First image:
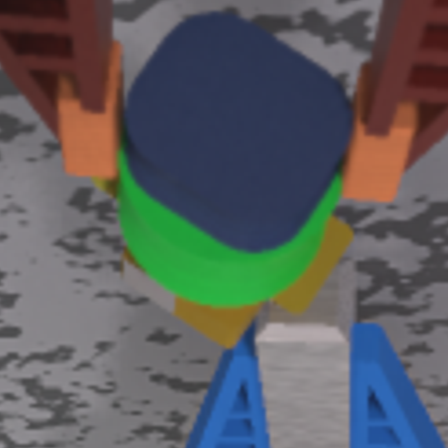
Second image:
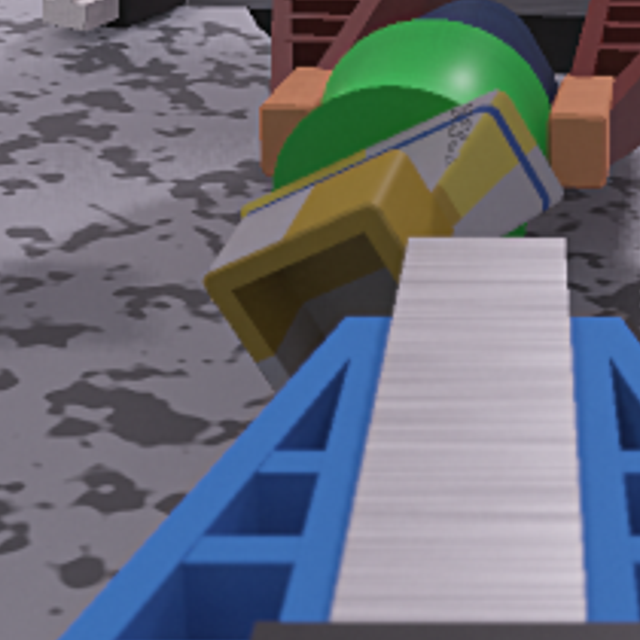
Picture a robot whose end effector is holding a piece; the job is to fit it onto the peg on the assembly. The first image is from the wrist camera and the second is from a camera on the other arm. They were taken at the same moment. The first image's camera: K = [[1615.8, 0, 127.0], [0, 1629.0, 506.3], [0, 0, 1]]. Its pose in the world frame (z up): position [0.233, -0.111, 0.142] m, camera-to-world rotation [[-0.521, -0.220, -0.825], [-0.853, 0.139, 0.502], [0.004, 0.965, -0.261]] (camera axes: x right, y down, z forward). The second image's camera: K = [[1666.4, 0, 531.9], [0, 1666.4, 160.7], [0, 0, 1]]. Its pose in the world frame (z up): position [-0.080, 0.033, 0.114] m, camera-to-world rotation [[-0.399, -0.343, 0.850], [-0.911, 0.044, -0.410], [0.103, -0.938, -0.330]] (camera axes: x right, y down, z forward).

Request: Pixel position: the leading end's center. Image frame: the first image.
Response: (211, 261)
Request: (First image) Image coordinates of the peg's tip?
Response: (304, 293)
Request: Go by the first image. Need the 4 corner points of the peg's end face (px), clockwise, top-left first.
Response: (273, 261), (340, 263), (336, 326), (268, 323)
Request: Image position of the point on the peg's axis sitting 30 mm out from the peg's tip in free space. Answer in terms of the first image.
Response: (298, 191)
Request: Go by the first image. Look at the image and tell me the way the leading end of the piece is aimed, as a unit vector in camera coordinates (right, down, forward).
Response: [0.00, 0.14, 0.99]
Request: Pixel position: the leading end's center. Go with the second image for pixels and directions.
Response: (338, 325)
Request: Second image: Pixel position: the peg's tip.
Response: (488, 301)
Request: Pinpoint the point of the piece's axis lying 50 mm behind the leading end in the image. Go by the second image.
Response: (448, 102)
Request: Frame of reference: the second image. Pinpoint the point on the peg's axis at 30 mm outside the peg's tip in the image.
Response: (495, 191)
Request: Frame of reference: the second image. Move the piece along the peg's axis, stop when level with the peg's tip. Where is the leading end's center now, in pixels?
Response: (335, 336)
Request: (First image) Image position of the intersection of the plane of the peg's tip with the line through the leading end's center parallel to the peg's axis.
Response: (212, 268)
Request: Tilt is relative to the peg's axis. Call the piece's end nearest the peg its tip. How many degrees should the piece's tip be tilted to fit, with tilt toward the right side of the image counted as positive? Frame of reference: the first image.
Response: 7°
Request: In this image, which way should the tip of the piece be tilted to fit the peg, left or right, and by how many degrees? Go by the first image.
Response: Right, 7 degrees
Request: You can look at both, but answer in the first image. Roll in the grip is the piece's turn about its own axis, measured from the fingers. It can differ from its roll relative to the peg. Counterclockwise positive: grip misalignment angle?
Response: -28°
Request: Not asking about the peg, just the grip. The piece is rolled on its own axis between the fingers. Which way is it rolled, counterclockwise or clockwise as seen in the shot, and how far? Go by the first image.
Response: Clockwise, 28°
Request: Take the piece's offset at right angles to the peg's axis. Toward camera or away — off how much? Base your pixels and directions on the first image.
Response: 5.7 mm away from the camera.
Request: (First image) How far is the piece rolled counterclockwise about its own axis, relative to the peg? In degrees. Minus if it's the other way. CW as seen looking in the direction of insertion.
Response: -28
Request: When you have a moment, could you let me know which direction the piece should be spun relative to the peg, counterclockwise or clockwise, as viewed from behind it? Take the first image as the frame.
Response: Counterclockwise
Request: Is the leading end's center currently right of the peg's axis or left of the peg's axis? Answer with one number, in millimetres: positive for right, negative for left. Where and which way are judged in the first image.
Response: -12.4
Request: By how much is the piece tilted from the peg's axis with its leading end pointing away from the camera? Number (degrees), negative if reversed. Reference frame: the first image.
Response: 10
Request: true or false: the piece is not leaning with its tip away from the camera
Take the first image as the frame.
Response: false
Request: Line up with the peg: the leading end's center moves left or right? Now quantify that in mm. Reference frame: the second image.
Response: right, 12.4 mm
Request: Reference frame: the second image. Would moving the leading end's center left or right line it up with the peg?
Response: right
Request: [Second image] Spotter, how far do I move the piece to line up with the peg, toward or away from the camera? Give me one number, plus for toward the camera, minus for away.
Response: +5.6 mm
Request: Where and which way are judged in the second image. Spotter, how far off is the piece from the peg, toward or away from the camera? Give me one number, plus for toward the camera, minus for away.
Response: -5.6 mm
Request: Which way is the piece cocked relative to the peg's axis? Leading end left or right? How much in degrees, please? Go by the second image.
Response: left, 7°
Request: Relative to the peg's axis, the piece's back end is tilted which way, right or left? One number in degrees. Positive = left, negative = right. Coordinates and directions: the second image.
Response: -7
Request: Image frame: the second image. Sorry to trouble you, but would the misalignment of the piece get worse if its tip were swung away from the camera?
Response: Yes
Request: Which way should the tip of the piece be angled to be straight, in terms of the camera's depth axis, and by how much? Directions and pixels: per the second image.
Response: Toward the camera, 10°
